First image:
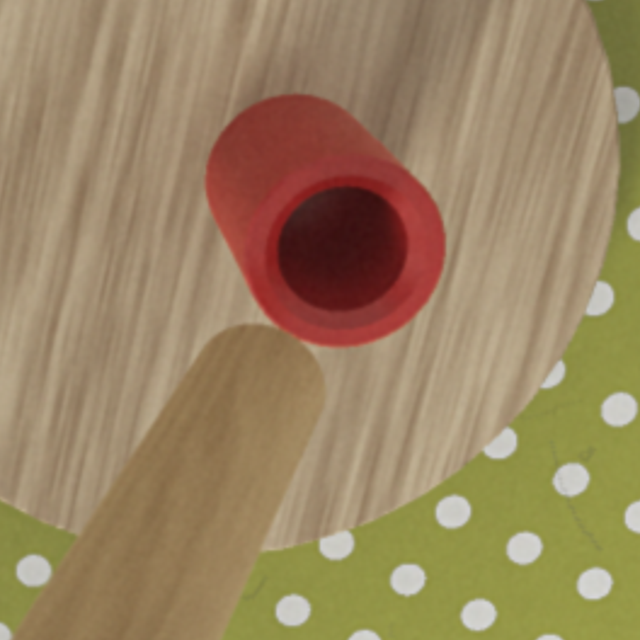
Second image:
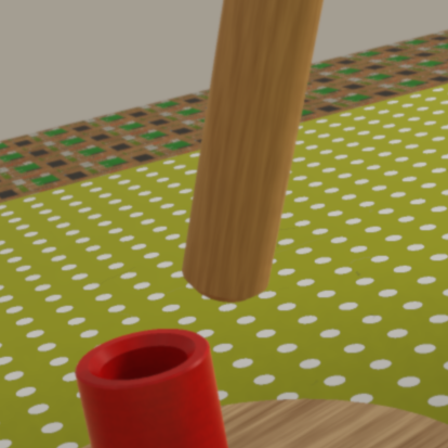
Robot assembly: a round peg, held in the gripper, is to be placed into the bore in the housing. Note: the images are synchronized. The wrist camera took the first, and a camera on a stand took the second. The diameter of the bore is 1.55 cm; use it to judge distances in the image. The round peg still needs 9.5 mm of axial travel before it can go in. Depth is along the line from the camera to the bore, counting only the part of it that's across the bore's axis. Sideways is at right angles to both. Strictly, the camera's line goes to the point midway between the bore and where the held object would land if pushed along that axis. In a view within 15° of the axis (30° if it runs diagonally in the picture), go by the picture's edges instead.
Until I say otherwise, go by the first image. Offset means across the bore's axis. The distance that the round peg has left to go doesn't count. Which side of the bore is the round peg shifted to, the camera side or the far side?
The far side, 4.9 mm.
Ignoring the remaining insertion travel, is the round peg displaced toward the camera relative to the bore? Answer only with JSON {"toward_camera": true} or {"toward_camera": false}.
{"toward_camera": false}
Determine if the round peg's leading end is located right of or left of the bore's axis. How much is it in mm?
Left, 15.4 mm
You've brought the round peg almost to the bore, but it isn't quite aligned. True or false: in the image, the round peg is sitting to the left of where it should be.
True
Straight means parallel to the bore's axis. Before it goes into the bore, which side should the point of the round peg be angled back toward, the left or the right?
It should be angled back toward the left.
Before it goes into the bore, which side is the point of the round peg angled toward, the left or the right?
It's angled toward the right.
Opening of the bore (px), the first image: (345, 253)
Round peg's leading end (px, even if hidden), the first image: (262, 379)
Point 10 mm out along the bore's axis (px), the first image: (364, 279)
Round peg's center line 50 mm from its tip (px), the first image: (143, 594)
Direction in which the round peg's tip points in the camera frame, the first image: [0.35, -0.30, 0.89]
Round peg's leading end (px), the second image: (223, 285)
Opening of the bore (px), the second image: (141, 355)
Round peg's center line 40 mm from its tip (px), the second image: (261, 67)
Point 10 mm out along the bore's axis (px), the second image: (131, 302)
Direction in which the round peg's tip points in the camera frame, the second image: [-0.15, 0.87, 0.46]
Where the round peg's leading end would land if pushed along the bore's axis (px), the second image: (232, 335)
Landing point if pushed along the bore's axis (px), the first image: (249, 351)
